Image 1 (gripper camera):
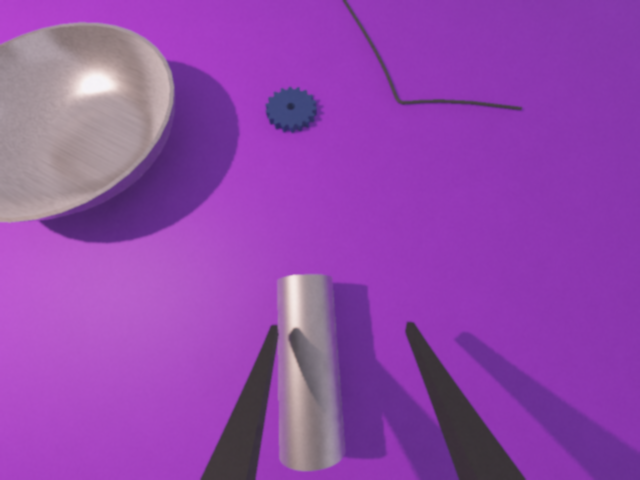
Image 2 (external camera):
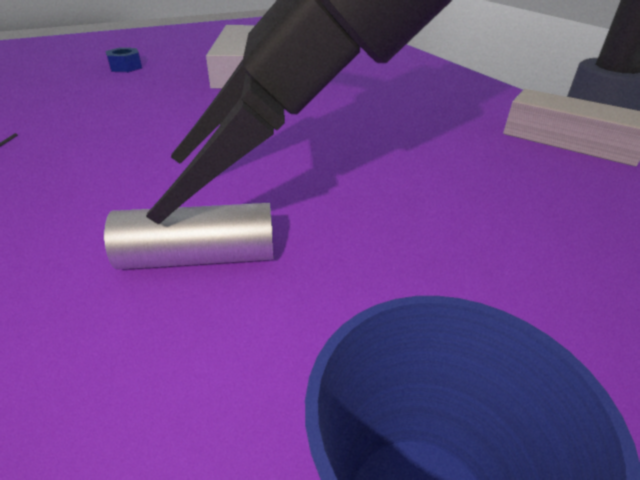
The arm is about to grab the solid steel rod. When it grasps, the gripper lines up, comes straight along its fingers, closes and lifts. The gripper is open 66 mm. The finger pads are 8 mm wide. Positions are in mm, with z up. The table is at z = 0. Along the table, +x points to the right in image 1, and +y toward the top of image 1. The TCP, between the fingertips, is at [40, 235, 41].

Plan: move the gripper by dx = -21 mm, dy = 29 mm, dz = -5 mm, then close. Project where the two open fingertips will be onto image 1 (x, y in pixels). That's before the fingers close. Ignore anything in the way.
[245, 275] and [360, 273]

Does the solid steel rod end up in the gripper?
No

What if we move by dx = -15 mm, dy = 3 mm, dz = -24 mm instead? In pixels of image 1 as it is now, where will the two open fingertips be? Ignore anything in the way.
[260, 321] and [368, 319]

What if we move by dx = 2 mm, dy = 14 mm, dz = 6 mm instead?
[281, 301] and [411, 298]
